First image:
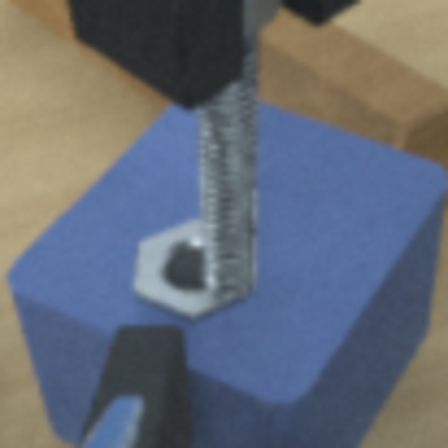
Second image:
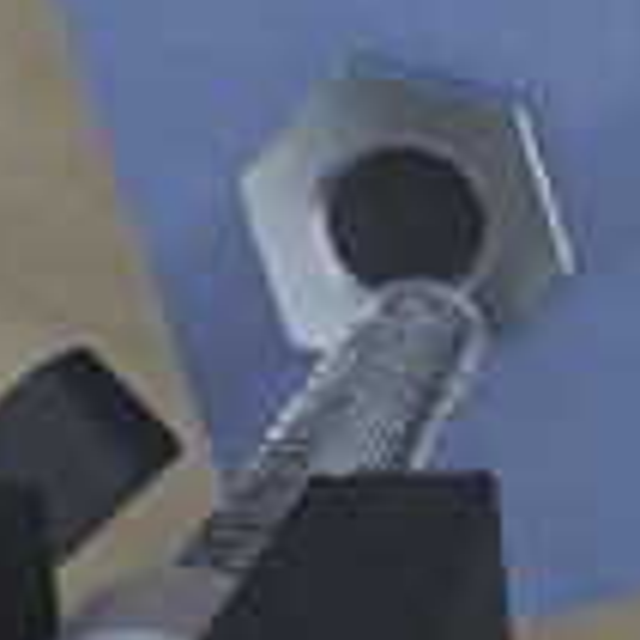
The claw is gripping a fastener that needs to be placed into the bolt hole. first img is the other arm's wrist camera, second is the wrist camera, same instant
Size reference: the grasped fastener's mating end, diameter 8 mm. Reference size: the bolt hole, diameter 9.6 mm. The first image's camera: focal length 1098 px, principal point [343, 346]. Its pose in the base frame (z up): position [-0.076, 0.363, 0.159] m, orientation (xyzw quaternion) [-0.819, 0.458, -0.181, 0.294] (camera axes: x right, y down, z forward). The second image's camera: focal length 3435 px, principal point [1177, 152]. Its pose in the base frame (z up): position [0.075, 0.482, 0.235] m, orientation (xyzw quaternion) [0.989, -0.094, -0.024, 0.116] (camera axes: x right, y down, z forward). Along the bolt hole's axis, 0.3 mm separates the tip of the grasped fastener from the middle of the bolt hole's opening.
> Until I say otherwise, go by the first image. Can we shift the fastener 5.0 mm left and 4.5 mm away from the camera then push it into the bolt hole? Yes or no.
No. Swing the fastener's rear end 2° left and 2° away from the camera, pivoting on its tip. Then make that move, and slide it straight in.
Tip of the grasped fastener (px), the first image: [229, 282]
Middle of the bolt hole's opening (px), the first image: [194, 264]
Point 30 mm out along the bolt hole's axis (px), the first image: [177, 102]
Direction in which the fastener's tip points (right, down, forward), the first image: [-0.07, 0.62, 0.78]
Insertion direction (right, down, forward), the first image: [-0.03, 0.65, 0.76]
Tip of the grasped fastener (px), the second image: [422, 338]
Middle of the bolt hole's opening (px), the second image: [402, 227]
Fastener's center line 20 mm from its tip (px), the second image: [337, 464]
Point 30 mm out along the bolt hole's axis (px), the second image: [258, 378]
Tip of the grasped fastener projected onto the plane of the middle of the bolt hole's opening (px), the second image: [424, 336]
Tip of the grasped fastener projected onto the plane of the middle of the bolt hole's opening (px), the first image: [230, 283]
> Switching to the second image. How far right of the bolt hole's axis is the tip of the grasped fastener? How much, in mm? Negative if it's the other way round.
1.0
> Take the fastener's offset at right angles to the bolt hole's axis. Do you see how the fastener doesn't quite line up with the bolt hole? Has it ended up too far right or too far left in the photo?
It's ended up too far right.
